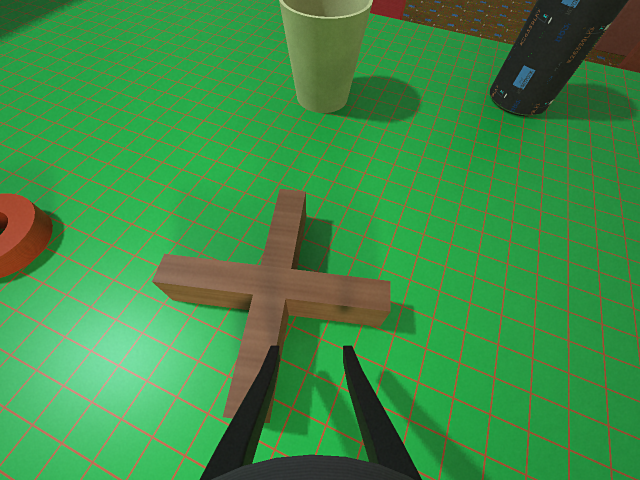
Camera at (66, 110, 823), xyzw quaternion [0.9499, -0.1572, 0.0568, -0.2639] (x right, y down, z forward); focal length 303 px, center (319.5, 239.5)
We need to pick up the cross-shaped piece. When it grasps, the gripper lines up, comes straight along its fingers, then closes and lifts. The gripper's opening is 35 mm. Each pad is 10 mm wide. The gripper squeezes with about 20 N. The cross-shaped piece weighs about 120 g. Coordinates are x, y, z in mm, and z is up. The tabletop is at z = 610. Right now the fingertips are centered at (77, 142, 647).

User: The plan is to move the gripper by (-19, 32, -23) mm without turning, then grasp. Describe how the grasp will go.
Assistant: It's held firmly, and lifts cleanly.

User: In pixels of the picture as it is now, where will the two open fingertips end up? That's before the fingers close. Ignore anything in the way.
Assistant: (242, 322) and (295, 322)

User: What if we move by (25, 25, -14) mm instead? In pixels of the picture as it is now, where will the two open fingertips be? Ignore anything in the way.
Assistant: (308, 307) and (362, 307)

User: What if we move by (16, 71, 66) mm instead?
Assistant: (260, 173) and (332, 174)

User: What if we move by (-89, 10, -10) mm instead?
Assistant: (117, 396) and (183, 395)

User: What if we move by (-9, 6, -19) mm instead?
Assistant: (266, 355) and (323, 355)

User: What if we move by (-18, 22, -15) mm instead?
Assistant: (244, 333) and (300, 333)

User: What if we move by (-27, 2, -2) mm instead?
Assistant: (230, 367) and (295, 367)

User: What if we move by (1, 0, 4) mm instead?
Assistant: (280, 352) and (344, 351)
